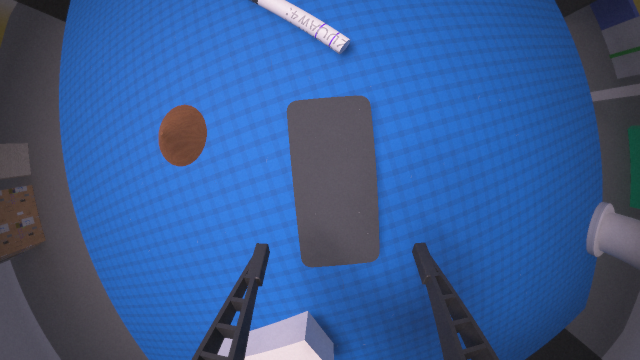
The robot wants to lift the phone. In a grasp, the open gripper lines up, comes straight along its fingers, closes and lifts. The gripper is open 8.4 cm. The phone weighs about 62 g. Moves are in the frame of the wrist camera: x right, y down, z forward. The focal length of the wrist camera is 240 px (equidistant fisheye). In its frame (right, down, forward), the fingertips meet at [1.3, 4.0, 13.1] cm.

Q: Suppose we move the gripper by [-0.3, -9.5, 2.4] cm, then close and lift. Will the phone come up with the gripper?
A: No
